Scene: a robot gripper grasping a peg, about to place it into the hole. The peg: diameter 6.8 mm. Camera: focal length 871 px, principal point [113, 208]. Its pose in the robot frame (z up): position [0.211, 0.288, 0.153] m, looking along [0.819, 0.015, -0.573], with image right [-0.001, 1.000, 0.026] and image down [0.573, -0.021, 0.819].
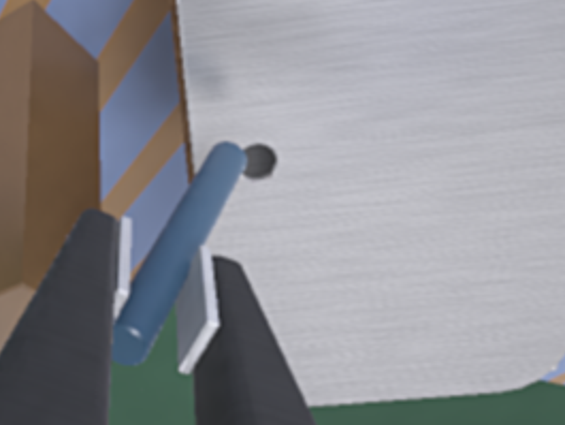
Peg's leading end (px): [228, 157]
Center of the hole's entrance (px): [257, 163]
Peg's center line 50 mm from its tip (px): [130, 331]
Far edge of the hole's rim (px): [261, 180]
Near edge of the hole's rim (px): [253, 145]
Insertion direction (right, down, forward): [0.04, -0.46, 0.89]
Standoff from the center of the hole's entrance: 19.5 mm
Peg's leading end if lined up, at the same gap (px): [268, 207]
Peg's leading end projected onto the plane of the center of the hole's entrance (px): [220, 117]
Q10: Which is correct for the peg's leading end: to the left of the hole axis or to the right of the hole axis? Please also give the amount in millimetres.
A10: Left, 5.0 mm
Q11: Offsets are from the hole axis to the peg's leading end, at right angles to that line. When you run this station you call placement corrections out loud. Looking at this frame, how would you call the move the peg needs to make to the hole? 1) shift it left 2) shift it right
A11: 2
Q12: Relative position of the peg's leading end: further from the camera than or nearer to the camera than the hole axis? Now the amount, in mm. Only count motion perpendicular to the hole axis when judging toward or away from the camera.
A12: Nearer, 11.5 mm
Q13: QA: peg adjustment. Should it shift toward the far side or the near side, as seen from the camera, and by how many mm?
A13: Far side, 11.5 mm
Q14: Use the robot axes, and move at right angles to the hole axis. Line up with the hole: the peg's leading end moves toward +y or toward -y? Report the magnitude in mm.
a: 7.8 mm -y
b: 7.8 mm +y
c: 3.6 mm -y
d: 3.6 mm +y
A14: b
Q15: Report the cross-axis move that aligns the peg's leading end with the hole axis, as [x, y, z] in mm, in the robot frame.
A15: [8.5, 7.8, 5.0]
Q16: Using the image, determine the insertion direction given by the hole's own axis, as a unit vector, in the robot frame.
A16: [0.46, 0.06, -0.88]
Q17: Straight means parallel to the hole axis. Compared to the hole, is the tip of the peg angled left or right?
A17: Right.
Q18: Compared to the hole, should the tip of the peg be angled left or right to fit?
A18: Left.
